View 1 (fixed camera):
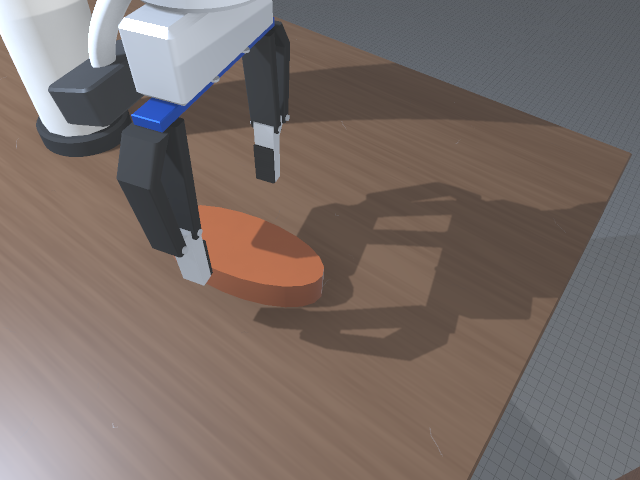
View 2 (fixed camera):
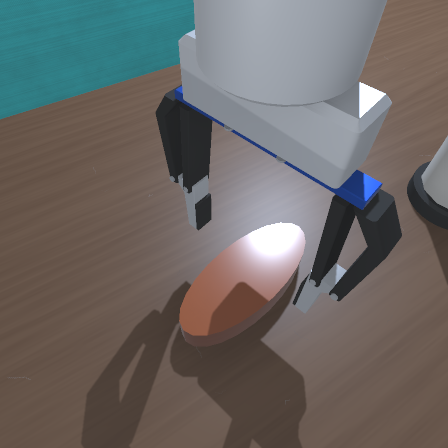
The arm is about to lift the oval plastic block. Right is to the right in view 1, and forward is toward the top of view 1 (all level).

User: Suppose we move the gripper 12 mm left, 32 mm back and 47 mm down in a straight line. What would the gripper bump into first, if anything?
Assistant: The oval plastic block
